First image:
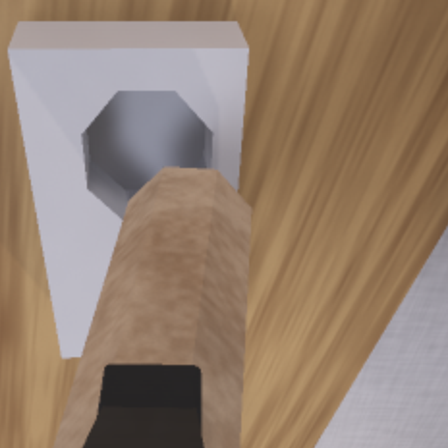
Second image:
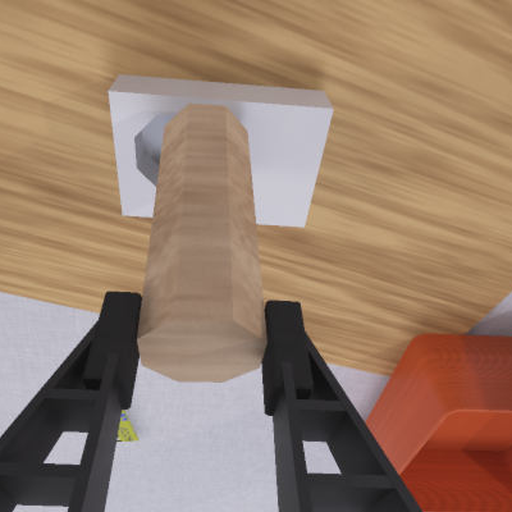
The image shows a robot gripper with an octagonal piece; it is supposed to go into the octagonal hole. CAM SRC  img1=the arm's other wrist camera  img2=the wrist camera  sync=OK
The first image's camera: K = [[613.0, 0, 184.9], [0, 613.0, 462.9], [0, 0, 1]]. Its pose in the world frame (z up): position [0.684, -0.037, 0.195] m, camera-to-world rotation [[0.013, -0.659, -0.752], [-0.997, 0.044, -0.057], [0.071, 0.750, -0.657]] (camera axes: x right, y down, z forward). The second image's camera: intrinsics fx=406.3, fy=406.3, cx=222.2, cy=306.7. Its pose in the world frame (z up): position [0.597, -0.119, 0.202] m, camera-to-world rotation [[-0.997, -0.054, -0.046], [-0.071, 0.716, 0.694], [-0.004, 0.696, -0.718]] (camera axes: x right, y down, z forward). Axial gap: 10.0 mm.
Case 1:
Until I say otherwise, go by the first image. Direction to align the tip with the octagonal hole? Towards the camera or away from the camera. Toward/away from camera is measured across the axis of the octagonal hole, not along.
Towards
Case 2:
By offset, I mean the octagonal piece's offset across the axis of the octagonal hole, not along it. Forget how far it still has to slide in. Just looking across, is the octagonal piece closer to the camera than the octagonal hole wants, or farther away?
farther away
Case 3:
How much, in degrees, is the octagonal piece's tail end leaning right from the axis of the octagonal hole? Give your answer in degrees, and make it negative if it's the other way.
-9.5
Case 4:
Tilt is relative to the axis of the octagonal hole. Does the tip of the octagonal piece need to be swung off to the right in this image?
No.
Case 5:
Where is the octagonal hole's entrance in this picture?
[148, 161]
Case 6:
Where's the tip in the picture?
[189, 228]
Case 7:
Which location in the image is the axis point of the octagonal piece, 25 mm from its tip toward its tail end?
[180, 281]
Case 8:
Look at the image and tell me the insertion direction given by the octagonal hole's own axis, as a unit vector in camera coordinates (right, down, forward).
[-0.07, -0.75, 0.66]
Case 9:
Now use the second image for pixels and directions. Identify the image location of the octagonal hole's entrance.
[174, 156]
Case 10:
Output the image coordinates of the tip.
[205, 144]
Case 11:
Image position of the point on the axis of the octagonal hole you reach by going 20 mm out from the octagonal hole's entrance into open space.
[169, 177]
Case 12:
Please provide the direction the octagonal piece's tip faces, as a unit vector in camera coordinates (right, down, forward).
[-0.01, -0.80, 0.59]
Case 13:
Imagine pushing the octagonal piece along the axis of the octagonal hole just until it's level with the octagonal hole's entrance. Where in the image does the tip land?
[206, 134]
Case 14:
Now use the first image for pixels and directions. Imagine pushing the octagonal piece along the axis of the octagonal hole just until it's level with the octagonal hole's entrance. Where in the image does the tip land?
[186, 210]
